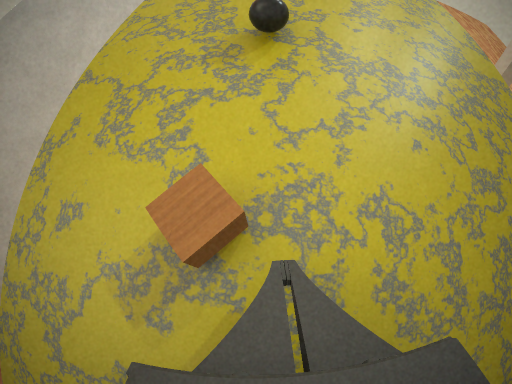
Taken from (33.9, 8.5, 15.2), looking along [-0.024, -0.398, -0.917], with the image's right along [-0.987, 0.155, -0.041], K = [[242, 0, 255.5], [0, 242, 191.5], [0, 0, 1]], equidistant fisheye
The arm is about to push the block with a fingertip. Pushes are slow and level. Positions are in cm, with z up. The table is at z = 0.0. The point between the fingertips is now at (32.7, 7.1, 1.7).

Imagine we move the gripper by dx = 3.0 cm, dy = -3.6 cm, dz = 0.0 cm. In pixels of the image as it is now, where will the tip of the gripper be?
(221, 211)

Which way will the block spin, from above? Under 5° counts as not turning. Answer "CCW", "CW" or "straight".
CCW
